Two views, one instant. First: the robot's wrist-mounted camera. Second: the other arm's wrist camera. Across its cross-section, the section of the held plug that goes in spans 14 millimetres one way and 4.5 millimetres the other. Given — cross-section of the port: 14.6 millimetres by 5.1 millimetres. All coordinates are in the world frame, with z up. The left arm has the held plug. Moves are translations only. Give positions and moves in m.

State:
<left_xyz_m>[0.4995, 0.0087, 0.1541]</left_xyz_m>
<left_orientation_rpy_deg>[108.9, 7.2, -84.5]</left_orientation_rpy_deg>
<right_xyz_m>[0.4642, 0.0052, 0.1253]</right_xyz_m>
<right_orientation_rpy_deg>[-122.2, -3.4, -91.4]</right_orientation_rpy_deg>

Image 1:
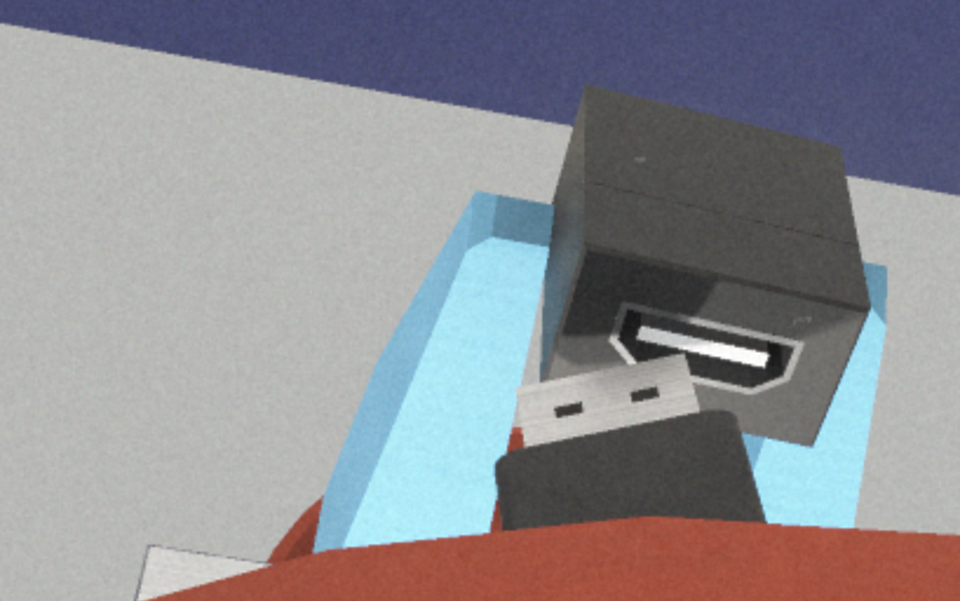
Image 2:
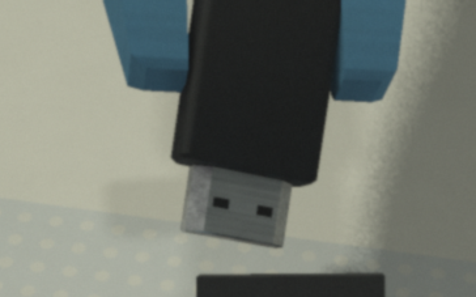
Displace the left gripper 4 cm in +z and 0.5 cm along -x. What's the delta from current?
[-0.0050, 0.0000, 0.0400]
